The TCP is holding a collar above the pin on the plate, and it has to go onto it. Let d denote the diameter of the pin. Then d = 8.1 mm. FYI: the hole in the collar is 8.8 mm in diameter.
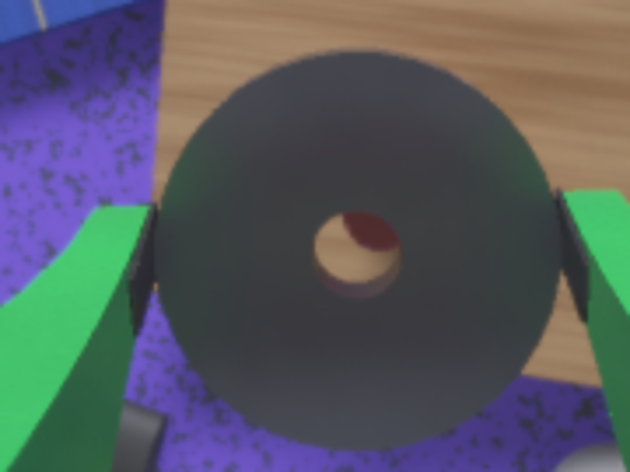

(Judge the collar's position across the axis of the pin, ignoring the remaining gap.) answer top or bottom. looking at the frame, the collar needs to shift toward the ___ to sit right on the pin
top
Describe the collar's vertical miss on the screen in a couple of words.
Too far down
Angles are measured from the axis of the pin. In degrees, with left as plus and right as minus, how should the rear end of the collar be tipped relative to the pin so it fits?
+11°
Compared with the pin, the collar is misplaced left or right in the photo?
Left
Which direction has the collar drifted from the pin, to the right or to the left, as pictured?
It has drifted to the left.
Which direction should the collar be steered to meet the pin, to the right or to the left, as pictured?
It should be steered to the right.
